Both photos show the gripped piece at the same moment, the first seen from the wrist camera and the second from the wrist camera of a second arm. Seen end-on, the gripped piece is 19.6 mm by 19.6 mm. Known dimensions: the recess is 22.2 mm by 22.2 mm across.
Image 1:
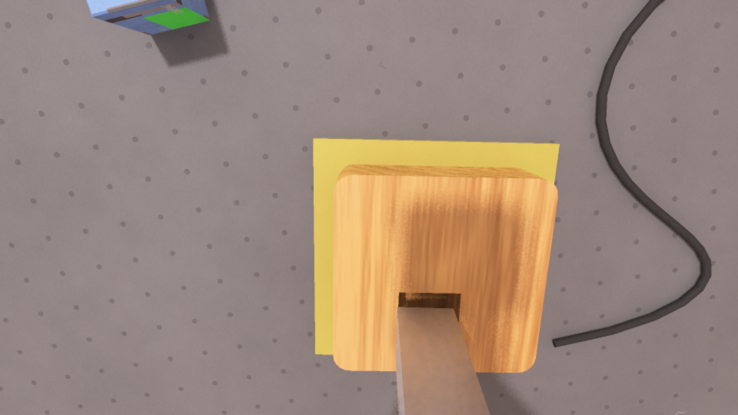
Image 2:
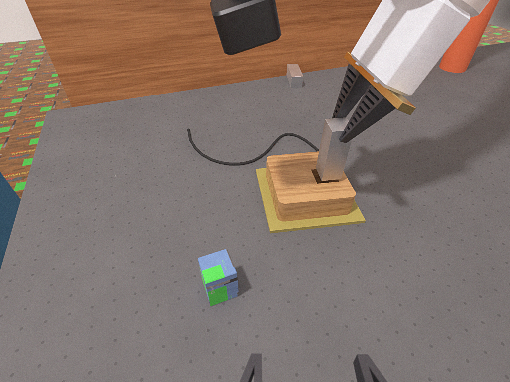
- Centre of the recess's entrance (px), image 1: (428, 321)
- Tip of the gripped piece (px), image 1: (423, 332)
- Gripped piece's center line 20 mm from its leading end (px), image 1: (430, 367)
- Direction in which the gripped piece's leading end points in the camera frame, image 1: [0.03, -0.25, 0.97]
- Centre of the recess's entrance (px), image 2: (324, 175)
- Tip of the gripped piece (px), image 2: (328, 173)
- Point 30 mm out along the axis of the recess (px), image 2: (329, 150)
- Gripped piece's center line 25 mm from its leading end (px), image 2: (332, 153)
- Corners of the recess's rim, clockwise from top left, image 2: (310, 169), (331, 167), (339, 181), (317, 183)
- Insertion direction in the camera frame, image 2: [0.00, 0.74, 0.68]
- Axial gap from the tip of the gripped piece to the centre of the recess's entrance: 0.39 cm
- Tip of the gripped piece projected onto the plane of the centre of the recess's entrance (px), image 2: (327, 176)
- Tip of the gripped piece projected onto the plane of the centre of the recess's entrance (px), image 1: (422, 326)
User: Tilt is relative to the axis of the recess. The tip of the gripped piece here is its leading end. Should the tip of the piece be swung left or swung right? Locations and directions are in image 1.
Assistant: It should be swung left.
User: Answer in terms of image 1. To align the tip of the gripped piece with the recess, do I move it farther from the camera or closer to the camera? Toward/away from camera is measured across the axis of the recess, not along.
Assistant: Closer
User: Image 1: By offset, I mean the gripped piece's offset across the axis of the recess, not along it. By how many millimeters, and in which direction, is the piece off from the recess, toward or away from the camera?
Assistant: 1.7 mm away from the camera
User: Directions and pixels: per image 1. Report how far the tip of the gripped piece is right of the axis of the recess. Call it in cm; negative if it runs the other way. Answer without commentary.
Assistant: -0.26
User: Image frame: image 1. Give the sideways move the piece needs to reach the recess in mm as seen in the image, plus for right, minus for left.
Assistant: +2.6 mm
